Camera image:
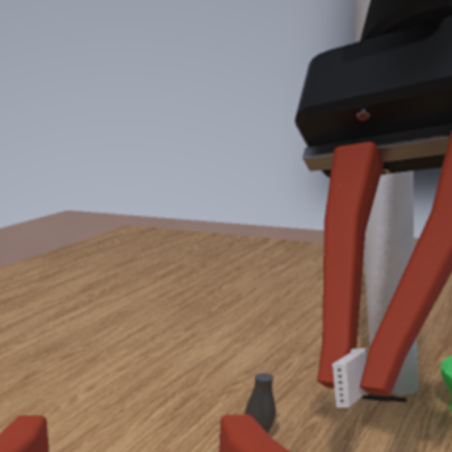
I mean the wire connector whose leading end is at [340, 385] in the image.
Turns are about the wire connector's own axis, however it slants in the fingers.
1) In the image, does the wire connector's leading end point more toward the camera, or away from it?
toward
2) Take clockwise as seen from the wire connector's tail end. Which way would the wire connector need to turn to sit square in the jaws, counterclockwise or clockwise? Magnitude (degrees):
counterclockwise, 10 degrees
